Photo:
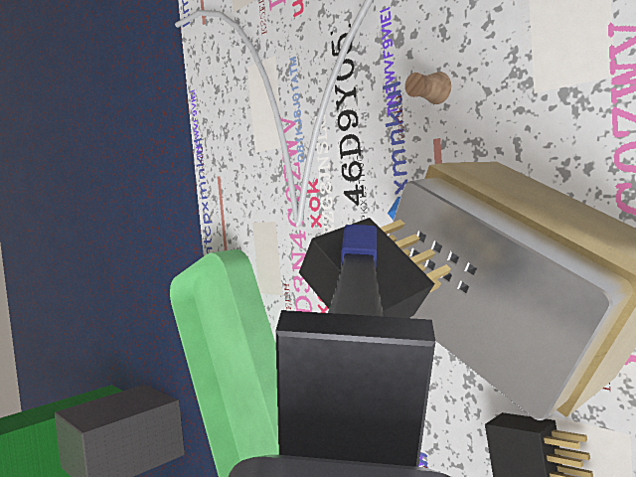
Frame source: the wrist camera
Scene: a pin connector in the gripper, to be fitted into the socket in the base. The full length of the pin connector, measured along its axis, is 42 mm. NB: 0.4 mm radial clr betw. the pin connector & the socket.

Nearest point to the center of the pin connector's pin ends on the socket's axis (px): (422,268)
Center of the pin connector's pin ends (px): (419,253)
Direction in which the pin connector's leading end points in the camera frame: [0.76, -0.28, 0.59]
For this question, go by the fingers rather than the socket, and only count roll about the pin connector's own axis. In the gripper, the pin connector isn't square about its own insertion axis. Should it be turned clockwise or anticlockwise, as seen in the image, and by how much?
anticlockwise, 24°
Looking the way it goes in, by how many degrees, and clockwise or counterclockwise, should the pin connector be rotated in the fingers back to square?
It should be rotated 24° counterclockwise back to square.
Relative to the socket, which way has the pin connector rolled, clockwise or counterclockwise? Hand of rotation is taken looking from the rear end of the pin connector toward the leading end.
Clockwise
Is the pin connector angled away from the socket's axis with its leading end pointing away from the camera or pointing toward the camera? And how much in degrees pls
4° toward
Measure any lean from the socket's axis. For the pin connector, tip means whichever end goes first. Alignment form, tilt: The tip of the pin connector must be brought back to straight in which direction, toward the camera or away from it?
The tip must be brought back 4° away from the camera.
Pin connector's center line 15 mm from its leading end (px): (391,265)
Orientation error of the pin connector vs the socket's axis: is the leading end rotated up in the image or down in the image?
Up
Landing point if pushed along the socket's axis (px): (438,247)
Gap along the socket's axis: 11 mm
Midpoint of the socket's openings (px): (441,262)
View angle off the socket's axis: 38°
